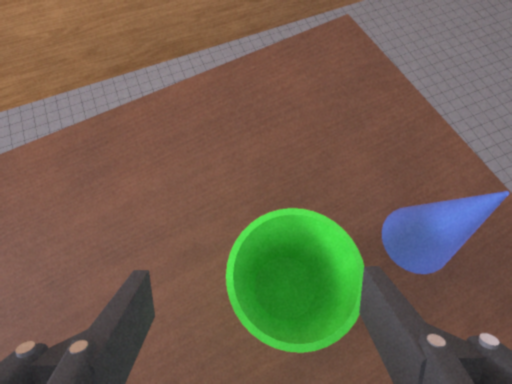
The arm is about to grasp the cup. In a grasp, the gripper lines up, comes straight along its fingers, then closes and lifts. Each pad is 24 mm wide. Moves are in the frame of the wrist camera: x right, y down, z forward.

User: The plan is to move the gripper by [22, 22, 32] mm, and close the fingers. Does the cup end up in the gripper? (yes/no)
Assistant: yes
